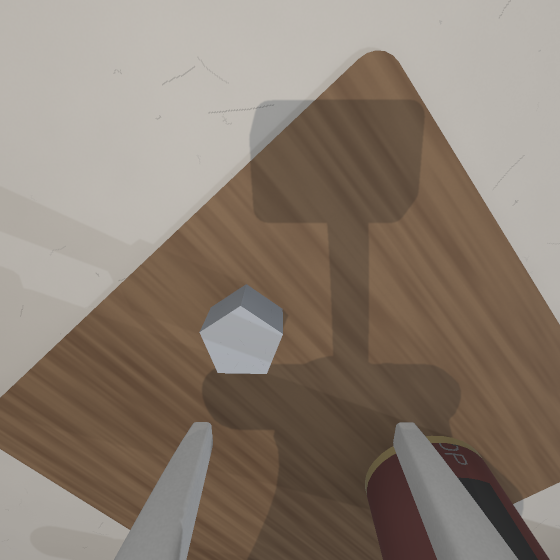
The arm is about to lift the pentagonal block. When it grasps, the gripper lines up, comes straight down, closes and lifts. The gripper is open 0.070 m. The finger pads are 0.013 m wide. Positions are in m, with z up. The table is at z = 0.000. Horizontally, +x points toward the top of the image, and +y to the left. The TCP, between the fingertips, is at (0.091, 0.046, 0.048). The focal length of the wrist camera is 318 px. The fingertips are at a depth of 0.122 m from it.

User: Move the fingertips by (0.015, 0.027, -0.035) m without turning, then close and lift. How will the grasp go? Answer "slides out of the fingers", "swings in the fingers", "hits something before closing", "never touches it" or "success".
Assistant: success

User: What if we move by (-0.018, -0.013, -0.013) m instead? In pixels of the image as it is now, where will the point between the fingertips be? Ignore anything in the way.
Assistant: (329, 439)

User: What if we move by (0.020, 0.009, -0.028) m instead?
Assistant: (279, 348)

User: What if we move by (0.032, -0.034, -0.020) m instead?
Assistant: (385, 334)

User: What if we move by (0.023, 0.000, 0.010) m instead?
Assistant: (307, 407)
